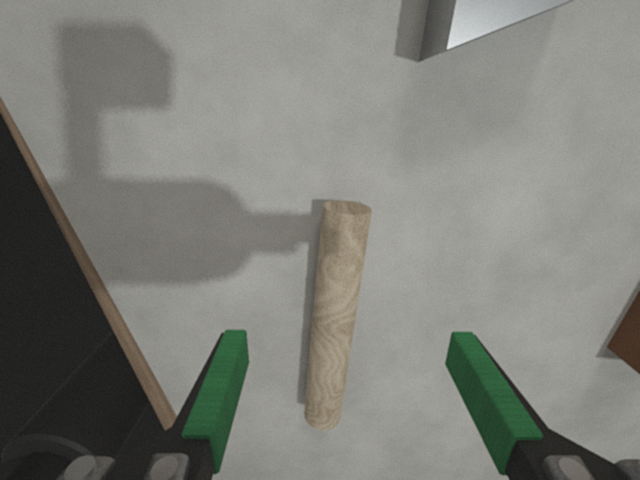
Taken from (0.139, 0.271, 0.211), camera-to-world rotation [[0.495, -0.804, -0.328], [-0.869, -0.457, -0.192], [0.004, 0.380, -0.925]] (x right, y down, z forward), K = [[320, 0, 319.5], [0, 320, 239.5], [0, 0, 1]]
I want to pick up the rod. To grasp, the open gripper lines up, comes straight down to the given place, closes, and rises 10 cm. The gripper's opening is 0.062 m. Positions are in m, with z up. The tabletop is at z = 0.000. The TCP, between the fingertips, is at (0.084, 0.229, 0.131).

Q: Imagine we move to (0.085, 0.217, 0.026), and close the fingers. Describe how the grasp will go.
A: It slips out of the fingers as they lift.
